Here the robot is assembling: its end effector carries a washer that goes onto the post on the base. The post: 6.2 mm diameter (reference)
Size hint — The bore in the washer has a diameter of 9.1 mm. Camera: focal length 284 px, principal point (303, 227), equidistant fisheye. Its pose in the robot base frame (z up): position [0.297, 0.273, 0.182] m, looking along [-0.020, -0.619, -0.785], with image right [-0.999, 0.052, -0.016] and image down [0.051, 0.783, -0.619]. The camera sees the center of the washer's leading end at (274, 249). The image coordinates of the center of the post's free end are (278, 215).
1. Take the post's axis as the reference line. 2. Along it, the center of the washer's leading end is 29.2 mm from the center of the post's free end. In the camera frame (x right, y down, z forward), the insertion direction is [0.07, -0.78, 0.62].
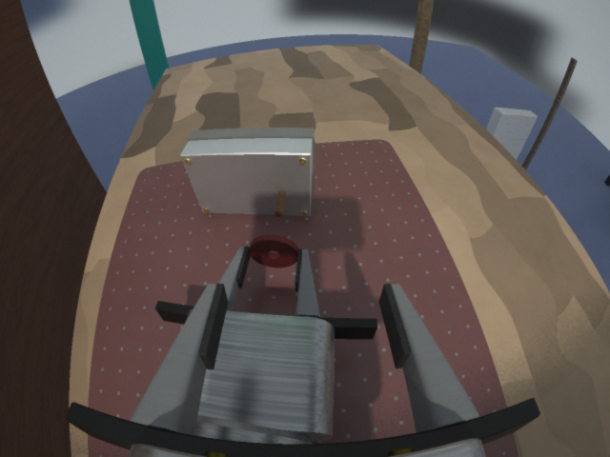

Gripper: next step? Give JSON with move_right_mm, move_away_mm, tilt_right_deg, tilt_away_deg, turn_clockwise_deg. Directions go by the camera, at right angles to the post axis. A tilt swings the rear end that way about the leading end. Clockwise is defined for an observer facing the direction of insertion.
{"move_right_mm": -0.8, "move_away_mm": 0.7, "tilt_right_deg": 0, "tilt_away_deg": 0, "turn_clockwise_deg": 0}
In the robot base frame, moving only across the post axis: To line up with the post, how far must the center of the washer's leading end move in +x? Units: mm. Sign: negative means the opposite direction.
0.9
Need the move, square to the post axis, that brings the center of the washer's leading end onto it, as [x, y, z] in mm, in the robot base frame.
[0.9, -0.1, -0.5]
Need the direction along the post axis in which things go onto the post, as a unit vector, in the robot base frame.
[-0.12, -0.99, 0.00]
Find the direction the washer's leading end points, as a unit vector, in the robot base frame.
[-0.12, -0.99, -0.01]
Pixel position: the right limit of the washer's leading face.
(298, 253)
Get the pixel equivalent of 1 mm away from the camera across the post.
0.9
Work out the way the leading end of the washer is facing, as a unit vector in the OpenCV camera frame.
[0.07, -0.78, 0.62]
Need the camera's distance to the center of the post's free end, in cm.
20.2 cm
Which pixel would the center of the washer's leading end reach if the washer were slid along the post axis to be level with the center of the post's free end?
(279, 215)
